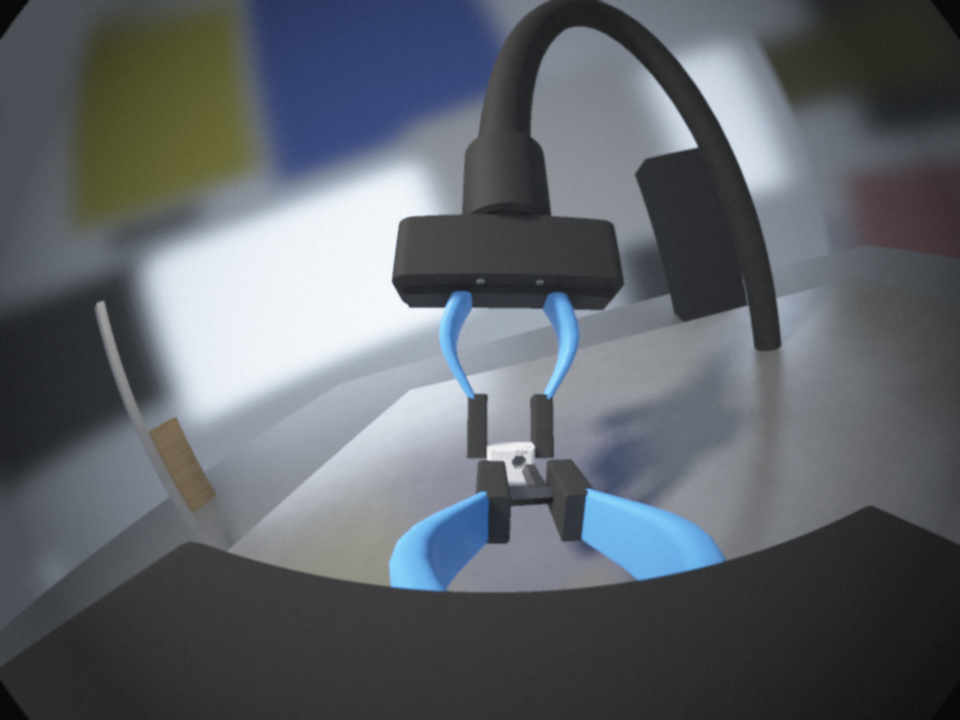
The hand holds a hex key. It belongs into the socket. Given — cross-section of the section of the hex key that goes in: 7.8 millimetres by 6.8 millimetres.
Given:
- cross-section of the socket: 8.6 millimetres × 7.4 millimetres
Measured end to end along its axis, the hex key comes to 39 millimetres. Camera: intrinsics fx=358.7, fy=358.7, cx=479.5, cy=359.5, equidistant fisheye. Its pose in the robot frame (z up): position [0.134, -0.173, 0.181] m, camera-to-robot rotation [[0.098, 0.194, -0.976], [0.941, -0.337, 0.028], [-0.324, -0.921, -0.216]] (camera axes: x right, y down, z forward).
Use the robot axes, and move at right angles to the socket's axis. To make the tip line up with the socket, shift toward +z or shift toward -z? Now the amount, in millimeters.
0.6 mm -z
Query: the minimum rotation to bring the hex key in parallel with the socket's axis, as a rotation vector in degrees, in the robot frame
[0, 0, 0]
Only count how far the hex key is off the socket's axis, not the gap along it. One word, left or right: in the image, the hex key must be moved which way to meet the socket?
left
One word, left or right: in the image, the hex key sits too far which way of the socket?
right
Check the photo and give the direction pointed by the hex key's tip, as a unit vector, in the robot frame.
[-0.96, 0.02, -0.27]
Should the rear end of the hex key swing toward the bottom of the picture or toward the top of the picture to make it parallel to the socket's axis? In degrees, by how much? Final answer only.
0°
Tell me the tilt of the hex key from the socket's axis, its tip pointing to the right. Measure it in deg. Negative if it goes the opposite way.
0
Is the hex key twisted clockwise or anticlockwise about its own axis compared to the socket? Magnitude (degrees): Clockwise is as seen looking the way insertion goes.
2° anticlockwise
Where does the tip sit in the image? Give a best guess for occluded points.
x=529, y=470
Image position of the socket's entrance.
x=519, y=462
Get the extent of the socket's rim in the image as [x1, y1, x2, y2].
[511, 455, 526, 469]
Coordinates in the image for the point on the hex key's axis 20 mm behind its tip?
x=535, y=482
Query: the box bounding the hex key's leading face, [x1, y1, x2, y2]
[522, 464, 536, 476]
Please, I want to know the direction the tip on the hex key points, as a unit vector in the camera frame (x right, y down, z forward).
[0.02, 0.06, 1.00]
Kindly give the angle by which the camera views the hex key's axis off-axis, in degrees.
16
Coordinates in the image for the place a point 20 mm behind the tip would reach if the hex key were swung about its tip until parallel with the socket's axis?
x=535, y=482
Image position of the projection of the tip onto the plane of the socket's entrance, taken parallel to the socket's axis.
x=524, y=459
